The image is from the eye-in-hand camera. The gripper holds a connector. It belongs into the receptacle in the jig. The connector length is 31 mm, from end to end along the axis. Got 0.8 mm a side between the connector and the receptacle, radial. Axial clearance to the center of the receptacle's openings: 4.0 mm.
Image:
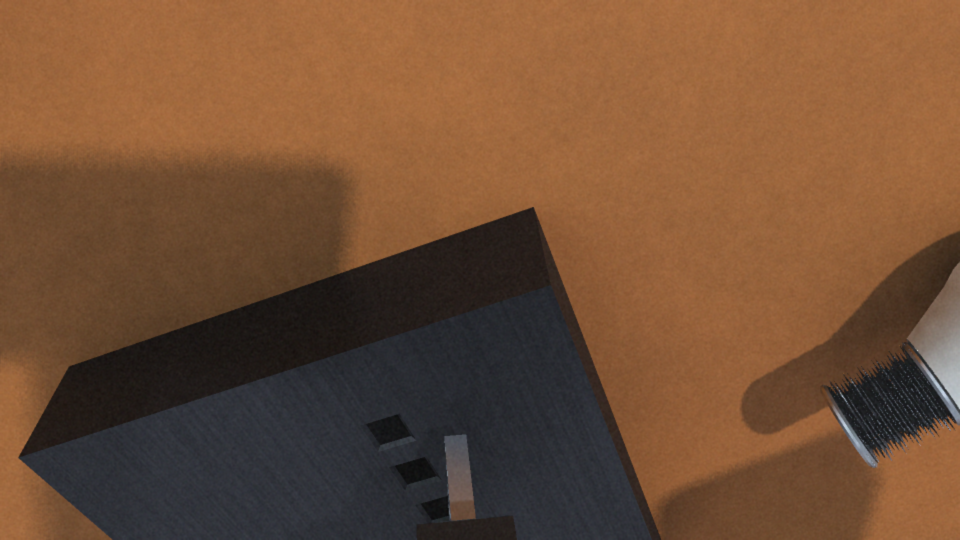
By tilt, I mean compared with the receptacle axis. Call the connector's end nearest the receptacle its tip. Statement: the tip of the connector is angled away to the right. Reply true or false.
false

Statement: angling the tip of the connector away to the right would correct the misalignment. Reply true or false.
true

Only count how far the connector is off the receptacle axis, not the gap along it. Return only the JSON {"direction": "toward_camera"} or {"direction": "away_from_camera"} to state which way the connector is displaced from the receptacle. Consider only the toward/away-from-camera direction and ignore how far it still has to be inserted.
{"direction": "toward_camera"}

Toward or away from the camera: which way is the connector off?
Toward the camera

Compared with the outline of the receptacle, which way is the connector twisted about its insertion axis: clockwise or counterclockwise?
It's twisted clockwise.

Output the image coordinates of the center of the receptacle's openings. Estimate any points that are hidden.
[428, 492]

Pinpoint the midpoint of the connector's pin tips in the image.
[458, 511]

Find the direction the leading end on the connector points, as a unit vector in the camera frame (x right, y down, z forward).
[-0.10, -0.58, 0.81]

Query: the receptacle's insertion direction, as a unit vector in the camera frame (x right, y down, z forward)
[-0.05, -0.59, 0.80]
